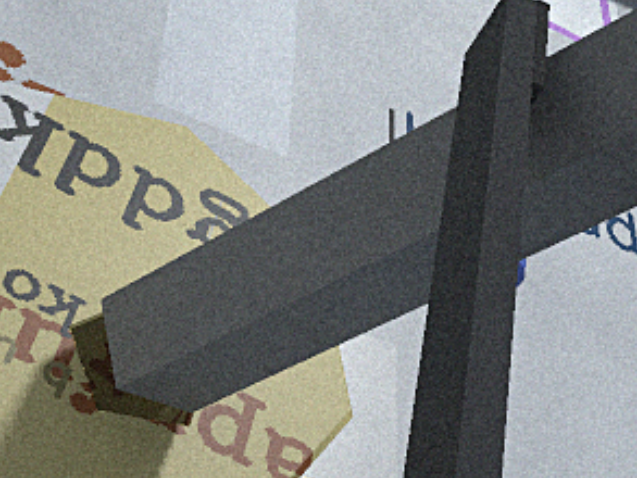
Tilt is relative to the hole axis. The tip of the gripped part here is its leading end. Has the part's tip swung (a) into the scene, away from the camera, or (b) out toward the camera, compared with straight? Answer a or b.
a
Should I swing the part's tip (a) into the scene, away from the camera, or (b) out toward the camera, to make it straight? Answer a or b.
b
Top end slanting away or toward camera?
toward
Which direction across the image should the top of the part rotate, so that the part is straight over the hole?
Left
